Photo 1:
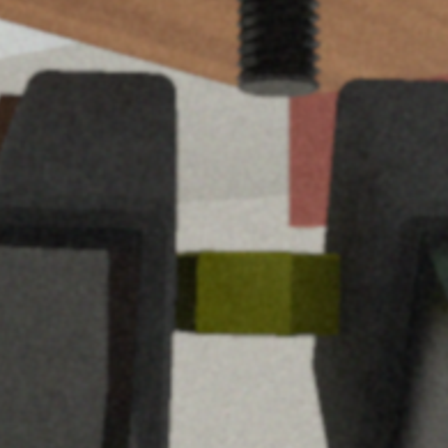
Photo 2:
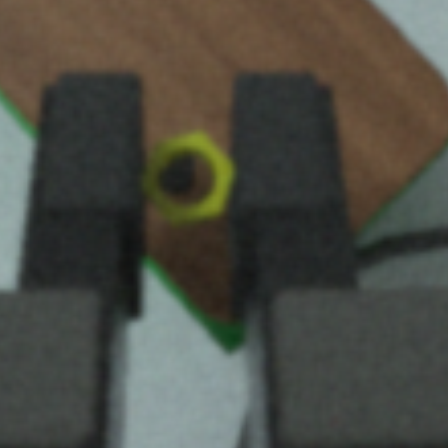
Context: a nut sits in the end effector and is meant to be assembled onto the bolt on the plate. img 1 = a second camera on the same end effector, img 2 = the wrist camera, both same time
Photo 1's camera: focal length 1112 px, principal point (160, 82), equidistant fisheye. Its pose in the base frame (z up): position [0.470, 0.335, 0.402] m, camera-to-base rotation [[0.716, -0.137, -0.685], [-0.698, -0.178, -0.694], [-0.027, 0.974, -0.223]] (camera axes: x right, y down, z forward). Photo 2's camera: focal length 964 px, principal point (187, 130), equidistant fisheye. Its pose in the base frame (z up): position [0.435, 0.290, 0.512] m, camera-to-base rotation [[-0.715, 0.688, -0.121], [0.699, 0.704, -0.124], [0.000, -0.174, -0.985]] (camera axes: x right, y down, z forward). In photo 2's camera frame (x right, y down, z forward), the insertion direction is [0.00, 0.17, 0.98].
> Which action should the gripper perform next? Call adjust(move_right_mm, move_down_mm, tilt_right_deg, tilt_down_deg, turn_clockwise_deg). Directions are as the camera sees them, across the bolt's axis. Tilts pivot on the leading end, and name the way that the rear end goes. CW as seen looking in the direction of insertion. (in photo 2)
adjust(-1.8, -4.1, 0, 2, 0)
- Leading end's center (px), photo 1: (255, 253)
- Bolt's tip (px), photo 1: (278, 89)
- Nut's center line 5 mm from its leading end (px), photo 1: (253, 332)
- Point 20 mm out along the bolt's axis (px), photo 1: (274, 383)
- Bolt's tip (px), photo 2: (173, 163)
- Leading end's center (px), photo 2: (187, 183)
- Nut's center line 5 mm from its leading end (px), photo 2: (187, 177)
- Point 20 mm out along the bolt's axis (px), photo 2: (171, 138)
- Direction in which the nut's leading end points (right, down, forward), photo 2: [0.00, 0.21, 0.98]
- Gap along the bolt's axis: 0.012 m
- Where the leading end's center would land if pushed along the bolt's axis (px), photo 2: (187, 194)
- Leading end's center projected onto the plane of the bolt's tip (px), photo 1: (257, 75)
